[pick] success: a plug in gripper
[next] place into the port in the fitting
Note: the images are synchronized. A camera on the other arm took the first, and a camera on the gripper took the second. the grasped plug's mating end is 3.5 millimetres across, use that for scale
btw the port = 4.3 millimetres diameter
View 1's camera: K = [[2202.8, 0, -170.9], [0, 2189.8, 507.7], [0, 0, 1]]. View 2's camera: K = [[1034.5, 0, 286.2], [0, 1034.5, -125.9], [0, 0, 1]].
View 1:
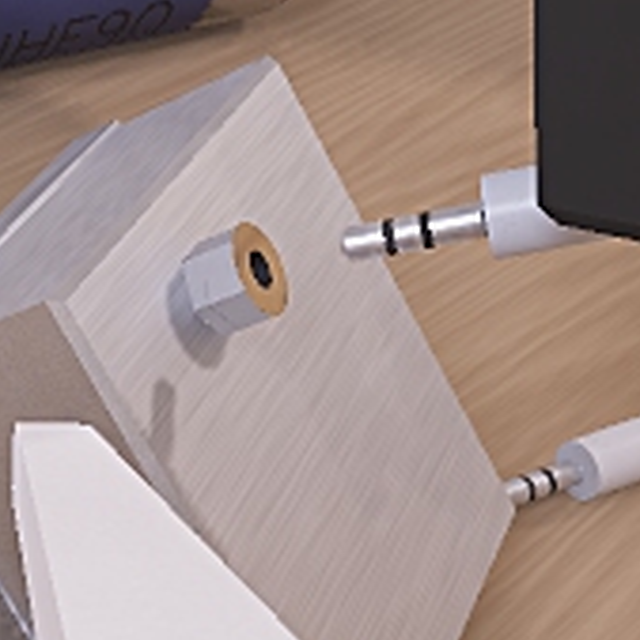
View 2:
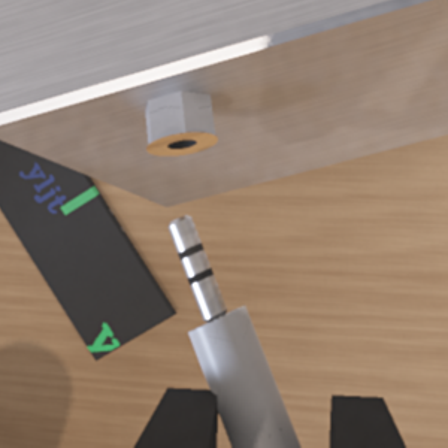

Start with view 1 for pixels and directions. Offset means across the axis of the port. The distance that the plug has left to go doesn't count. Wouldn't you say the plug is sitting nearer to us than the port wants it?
Yes

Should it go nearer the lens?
No

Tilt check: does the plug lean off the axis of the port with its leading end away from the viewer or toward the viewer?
Toward

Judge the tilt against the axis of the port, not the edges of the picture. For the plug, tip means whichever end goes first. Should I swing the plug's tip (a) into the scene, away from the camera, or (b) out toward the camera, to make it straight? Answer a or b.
a
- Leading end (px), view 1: [343, 246]
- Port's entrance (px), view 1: [260, 269]
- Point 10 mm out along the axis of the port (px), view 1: [346, 234]
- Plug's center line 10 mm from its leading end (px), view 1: [446, 226]
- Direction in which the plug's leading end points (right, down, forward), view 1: [-0.91, 0.15, 0.39]
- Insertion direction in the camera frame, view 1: [-0.73, 0.28, 0.62]
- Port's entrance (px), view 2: [182, 144]
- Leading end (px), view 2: [178, 218]
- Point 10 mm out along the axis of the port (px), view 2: [190, 215]
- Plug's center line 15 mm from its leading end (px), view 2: [219, 326]
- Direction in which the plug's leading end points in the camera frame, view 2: [-0.40, -0.86, 0.31]
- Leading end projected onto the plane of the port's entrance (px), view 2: [170, 148]
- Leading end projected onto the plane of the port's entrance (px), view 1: [256, 281]

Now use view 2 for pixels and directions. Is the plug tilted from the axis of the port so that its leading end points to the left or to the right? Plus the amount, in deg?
Left, 15°

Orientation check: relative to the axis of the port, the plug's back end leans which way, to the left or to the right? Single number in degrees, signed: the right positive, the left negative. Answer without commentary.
15

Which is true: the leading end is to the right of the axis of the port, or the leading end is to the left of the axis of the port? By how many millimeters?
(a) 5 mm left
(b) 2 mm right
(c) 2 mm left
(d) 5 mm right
c

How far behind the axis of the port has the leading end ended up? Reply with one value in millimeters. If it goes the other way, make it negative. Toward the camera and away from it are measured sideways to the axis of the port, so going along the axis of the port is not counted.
1
